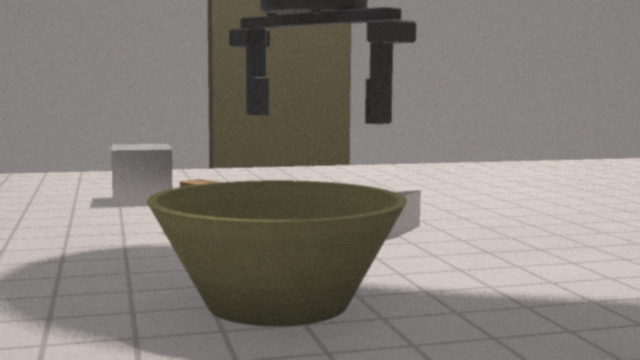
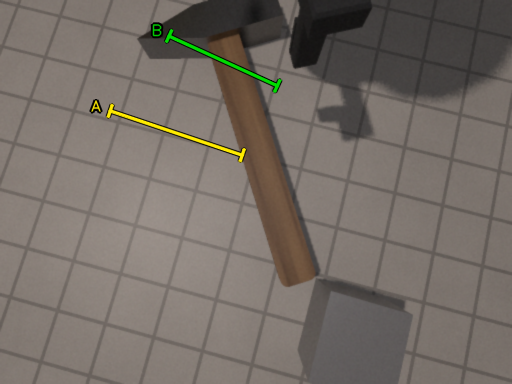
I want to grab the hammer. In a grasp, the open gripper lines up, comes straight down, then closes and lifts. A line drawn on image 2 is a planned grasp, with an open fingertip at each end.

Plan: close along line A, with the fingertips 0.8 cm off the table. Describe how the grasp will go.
A finger hits the hammer on the way in.

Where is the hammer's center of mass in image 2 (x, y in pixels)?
(227, 39)
